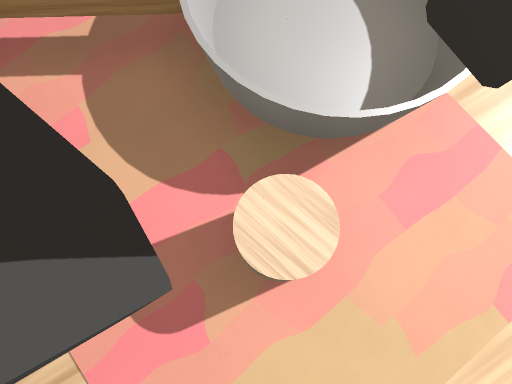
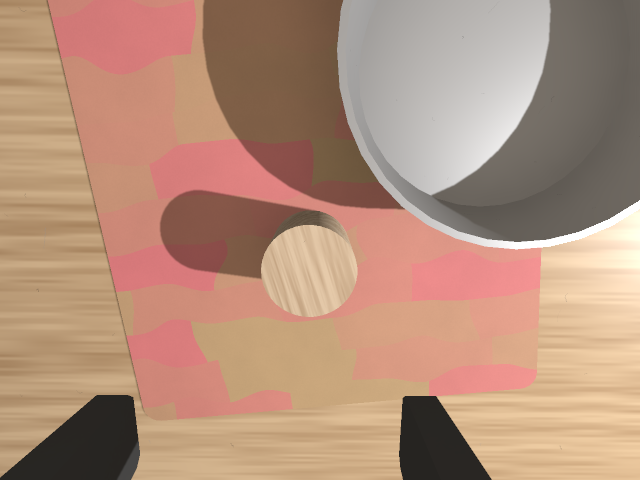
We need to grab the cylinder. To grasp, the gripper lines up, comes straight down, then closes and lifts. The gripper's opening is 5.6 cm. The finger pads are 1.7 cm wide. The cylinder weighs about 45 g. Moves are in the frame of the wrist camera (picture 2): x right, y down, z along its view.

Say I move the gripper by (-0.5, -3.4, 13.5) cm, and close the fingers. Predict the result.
A finger hits the cylinder on the way in.

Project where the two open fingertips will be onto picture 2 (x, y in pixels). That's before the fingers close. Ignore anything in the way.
(243, 249) and (342, 249)

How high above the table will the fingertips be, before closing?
1.0 cm
